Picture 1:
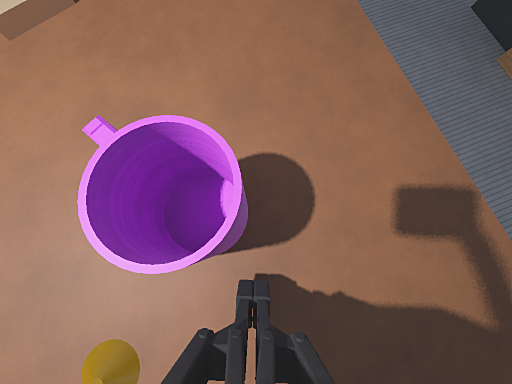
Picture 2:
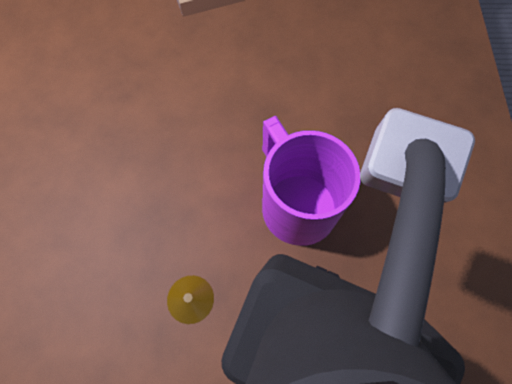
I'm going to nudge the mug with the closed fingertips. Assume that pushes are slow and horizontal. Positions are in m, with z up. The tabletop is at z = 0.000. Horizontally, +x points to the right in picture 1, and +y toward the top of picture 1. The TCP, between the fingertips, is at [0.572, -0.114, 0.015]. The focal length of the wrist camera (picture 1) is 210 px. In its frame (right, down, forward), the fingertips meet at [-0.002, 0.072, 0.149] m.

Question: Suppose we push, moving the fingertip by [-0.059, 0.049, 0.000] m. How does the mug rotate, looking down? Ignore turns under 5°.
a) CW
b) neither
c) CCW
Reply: a

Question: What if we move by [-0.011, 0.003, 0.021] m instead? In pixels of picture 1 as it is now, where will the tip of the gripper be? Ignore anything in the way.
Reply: [235, 297]

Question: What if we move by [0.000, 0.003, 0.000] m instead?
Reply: [253, 289]

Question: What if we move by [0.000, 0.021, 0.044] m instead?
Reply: [252, 270]

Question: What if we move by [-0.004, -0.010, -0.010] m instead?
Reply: [248, 306]
